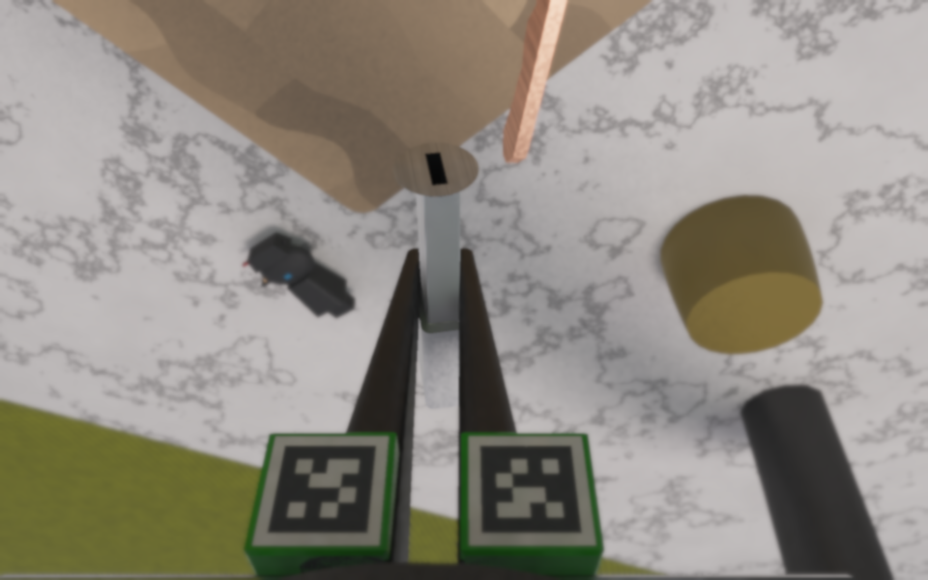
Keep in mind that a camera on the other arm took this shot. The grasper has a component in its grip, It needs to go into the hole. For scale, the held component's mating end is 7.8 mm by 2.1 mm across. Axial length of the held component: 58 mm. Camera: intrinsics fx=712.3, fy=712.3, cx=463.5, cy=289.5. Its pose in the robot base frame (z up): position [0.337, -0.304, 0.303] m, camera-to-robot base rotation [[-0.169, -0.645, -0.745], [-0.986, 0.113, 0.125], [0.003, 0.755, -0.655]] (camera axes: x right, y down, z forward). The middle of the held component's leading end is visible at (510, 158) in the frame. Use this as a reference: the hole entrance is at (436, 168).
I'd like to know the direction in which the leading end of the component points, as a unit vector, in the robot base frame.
[-0.95, 0.31, 0.04]
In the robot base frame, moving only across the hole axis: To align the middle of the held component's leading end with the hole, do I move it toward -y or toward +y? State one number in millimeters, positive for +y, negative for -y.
11.7
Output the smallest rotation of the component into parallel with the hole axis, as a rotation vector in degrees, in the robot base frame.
[0, -1, 8]
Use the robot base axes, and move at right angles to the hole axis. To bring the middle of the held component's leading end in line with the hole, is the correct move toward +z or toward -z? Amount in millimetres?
0.6 mm +z
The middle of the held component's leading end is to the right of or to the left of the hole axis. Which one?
right
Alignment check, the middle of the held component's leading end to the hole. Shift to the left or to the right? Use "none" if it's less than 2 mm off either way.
left
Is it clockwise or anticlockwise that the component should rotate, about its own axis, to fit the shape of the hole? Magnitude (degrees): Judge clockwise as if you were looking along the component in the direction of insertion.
0°
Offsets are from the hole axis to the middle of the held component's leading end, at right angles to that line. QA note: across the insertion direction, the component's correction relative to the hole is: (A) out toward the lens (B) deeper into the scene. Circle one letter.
A
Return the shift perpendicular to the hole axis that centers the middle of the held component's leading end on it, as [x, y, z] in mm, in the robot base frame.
[2.1, 11.7, 0.6]
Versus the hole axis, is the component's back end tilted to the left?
no
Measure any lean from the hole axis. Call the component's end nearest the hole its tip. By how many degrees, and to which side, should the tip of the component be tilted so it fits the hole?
8° to the right
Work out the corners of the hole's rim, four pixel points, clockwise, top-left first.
(424, 153), (440, 152), (448, 184), (432, 186)
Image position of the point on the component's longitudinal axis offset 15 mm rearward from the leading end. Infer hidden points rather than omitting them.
(530, 74)
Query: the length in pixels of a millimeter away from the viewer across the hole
3.9
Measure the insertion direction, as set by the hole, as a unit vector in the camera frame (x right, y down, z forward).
[-0.01, 0.67, 0.74]
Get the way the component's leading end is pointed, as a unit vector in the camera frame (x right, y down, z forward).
[-0.15, 0.68, 0.72]
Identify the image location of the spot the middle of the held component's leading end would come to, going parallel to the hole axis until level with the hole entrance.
(509, 166)
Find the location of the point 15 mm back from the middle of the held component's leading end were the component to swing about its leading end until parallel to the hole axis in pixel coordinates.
(516, 74)
